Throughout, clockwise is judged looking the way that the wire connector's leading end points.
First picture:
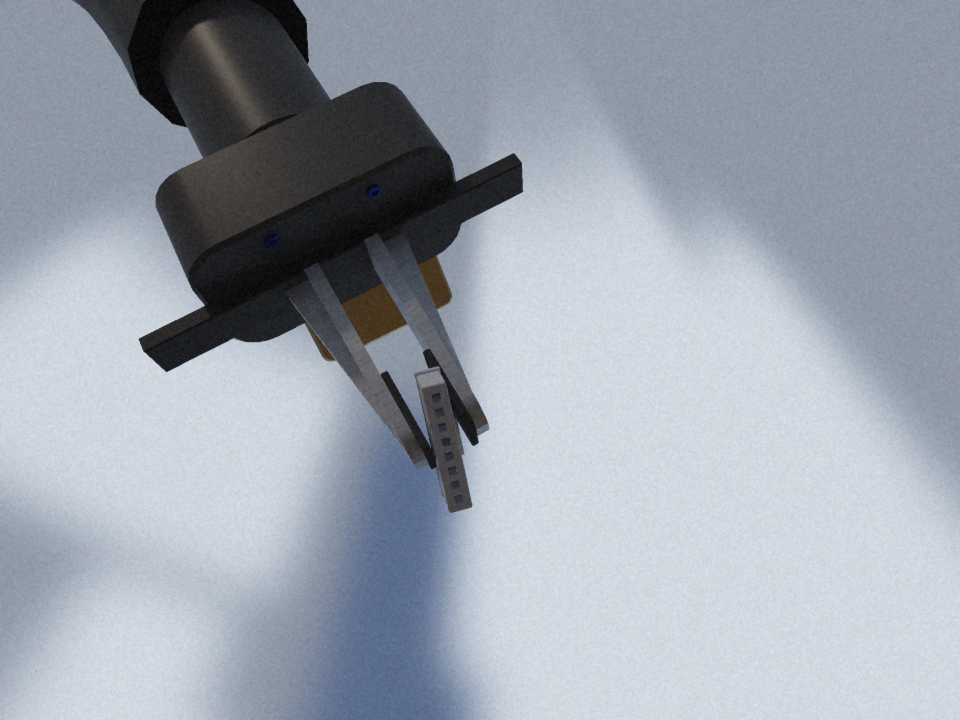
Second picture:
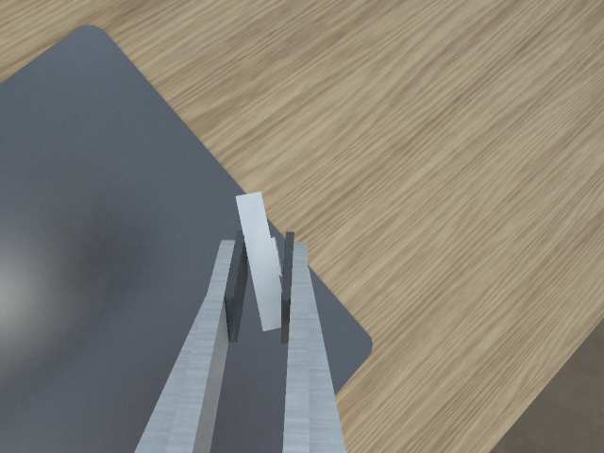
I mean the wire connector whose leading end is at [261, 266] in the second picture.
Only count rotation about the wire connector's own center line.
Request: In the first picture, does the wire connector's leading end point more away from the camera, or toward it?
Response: Toward
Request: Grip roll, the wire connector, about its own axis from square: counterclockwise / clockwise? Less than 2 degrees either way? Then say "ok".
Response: Counterclockwise
